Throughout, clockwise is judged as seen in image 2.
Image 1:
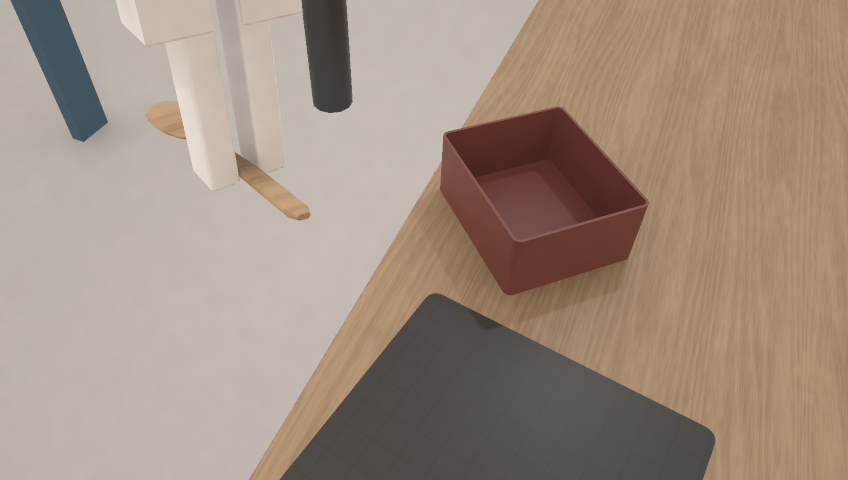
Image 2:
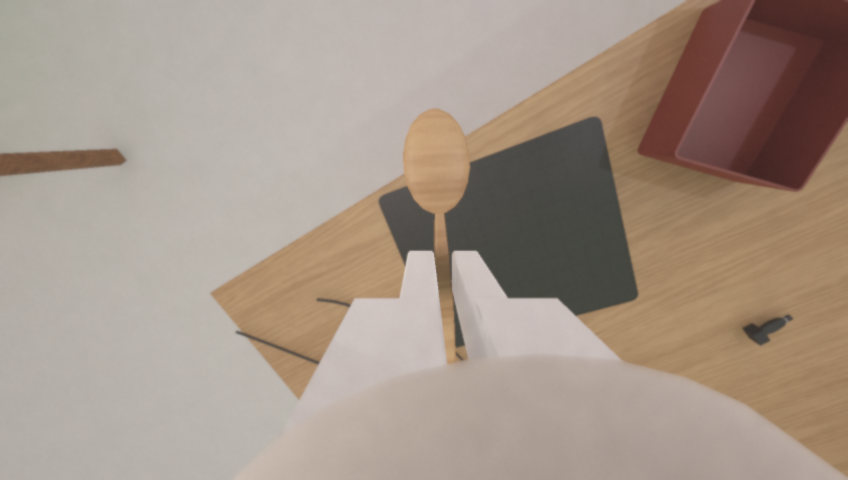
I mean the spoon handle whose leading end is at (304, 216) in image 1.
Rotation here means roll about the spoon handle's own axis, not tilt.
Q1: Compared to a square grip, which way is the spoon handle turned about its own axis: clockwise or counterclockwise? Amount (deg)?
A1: counterclockwise, 10°

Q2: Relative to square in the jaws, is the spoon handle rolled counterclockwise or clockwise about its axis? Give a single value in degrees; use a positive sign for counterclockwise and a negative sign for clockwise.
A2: 10
